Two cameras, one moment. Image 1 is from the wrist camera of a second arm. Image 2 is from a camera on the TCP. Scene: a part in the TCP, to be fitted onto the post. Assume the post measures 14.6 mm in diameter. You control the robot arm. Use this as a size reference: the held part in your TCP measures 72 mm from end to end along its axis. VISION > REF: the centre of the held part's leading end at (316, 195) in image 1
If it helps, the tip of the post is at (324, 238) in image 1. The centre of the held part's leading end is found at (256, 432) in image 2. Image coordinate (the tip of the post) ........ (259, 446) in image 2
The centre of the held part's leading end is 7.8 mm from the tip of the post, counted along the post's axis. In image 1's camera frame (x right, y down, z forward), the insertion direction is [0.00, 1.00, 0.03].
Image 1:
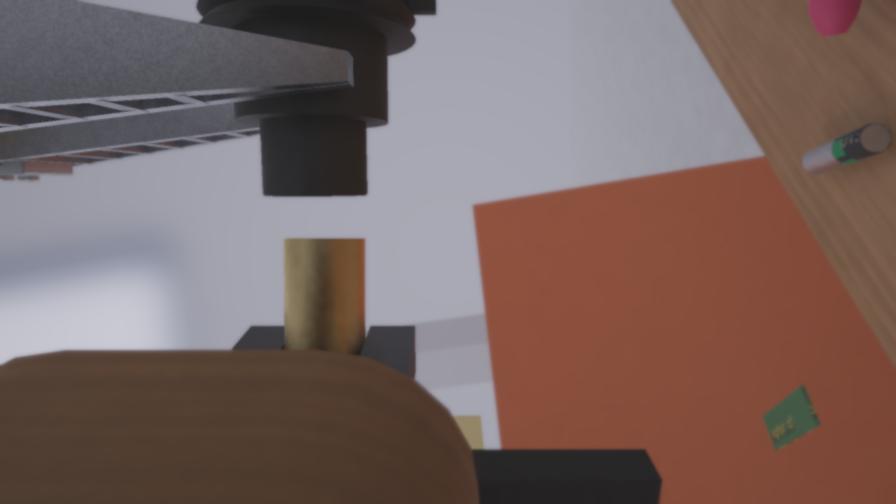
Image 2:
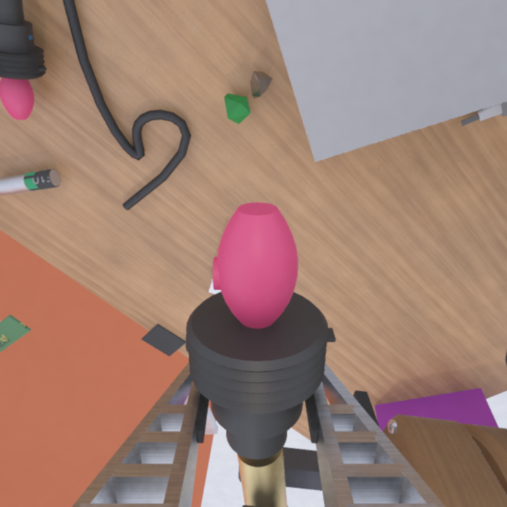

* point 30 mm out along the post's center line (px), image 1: (323, 73)
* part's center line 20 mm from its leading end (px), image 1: (312, 83)
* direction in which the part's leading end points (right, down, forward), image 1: [0.00, 0.99, 0.12]
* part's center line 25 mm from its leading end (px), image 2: (256, 369)
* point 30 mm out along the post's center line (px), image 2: (250, 372)
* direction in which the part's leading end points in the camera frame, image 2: [0.00, 0.91, 0.42]
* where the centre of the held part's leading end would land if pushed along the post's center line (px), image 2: (258, 450)
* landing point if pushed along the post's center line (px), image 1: (316, 238)
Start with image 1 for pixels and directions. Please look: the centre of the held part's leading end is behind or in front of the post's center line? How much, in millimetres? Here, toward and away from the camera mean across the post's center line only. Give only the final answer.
behind, 0.5 mm
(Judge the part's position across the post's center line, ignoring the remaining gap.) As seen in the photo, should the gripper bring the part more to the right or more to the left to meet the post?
It should bring it more to the right.
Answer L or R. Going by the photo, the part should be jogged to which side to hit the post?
R
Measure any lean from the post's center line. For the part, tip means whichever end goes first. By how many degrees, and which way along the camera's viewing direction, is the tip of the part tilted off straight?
4.9° away from the camera
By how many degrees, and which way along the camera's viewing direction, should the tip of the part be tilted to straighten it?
4.9° toward the camera
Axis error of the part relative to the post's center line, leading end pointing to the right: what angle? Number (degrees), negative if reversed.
1.2
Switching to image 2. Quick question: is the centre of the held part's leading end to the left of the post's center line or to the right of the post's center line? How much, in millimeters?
left, 0.3 mm
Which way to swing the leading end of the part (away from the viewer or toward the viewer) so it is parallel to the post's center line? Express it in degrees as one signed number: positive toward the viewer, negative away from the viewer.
0.6
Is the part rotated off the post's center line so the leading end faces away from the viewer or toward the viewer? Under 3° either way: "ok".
ok
